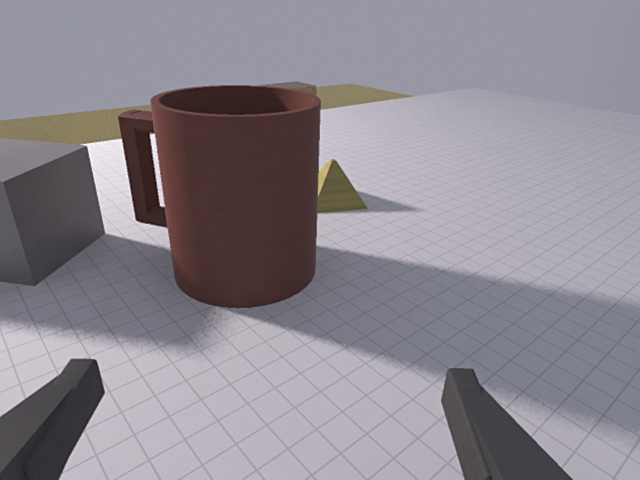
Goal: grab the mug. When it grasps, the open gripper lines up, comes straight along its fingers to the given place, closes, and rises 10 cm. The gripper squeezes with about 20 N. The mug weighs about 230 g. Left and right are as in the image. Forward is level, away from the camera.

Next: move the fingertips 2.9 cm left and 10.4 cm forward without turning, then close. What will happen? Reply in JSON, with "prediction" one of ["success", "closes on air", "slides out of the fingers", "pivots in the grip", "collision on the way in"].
{"prediction": "slides out of the fingers"}
